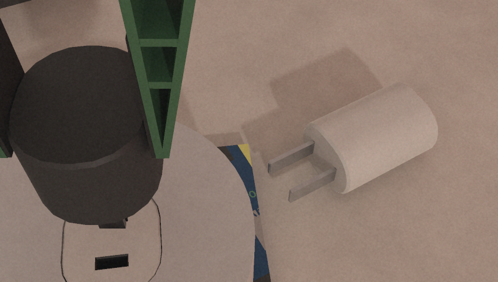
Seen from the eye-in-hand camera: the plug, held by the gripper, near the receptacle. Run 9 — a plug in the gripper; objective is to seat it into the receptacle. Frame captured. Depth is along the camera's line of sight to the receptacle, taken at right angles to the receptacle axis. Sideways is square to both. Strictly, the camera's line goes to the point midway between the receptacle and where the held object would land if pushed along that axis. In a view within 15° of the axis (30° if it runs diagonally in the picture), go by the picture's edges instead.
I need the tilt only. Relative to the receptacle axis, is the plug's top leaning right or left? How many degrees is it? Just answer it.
0.0°
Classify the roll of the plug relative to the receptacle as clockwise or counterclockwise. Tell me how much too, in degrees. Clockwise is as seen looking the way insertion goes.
7.5° clockwise
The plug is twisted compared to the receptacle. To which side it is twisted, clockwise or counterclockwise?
Clockwise
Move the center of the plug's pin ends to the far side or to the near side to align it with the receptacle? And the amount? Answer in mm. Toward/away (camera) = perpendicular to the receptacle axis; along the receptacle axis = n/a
3.9 mm to the near side
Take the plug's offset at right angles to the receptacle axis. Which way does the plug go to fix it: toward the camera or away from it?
Toward the camera, 3.9 mm.
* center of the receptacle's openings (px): (111, 239)
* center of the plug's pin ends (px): (116, 203)
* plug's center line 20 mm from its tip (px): (101, 158)
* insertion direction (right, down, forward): [-0.01, 0.59, 0.81]
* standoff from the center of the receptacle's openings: 8.9 mm
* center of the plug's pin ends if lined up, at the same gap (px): (105, 222)
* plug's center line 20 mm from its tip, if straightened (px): (101, 158)
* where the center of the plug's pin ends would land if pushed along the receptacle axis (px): (122, 220)
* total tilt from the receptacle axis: 0.0°
